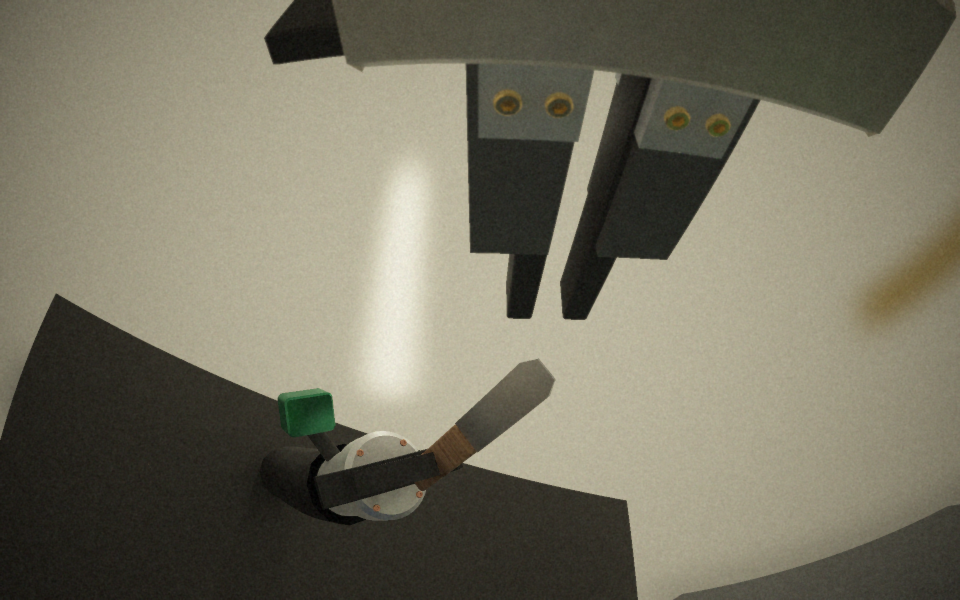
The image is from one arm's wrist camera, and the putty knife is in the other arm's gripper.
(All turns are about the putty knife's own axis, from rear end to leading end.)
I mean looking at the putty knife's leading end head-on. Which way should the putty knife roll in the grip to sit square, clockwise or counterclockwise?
Clockwise
